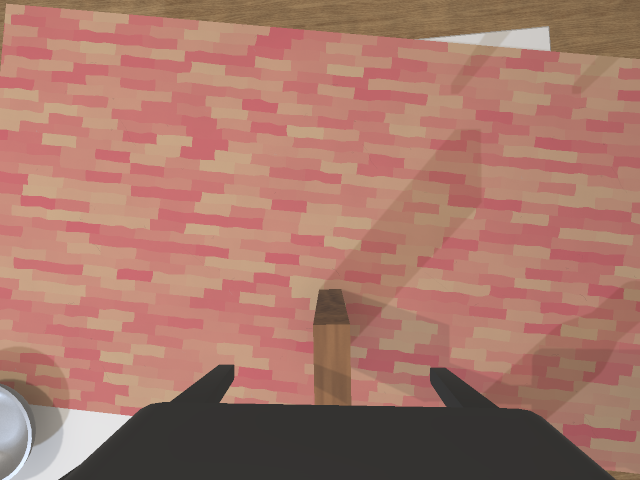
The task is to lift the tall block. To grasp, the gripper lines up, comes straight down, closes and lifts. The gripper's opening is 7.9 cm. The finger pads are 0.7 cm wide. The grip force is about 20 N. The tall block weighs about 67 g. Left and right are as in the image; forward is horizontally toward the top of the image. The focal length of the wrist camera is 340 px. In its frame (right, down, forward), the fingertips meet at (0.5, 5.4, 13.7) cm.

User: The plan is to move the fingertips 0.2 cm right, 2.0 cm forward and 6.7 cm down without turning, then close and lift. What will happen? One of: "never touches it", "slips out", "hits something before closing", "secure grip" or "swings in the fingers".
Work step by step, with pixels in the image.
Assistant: Open fingertips: (267, 293) and (399, 295)
Their height above the table: 7.8 cm
Way in: clear.
Between the pads: nothing. They close 0.6 cm to the side of it.
Answer: never touches it
